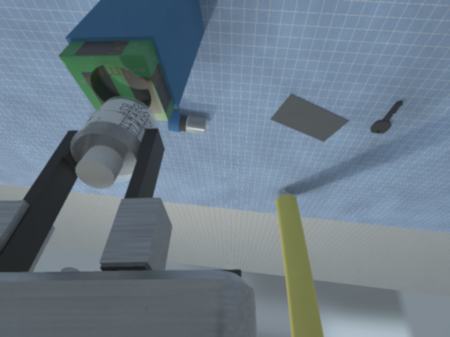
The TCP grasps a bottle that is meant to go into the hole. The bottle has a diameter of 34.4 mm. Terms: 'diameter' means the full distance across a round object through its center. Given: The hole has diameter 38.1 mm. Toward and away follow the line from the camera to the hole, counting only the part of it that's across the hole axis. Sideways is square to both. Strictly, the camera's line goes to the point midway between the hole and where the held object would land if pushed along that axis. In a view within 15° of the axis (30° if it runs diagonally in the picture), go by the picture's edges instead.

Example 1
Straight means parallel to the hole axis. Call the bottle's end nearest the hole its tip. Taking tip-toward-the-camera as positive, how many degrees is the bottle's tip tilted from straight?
-17 degrees

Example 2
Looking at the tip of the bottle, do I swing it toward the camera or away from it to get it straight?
Toward

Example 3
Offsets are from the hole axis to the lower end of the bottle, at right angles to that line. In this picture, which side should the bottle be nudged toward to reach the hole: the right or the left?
It should be nudged toward the left.
